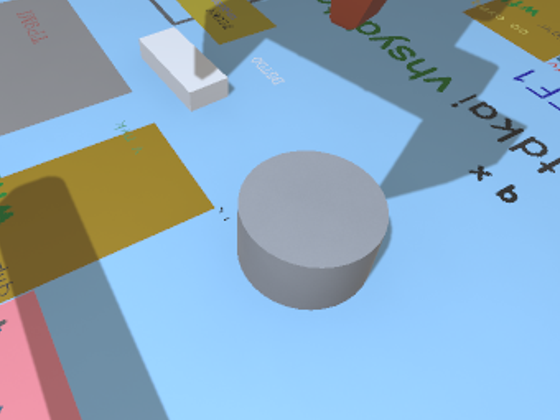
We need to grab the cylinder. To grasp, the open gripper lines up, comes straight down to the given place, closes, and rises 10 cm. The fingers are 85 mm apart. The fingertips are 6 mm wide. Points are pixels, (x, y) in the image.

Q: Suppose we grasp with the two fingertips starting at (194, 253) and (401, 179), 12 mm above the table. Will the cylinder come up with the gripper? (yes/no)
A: yes
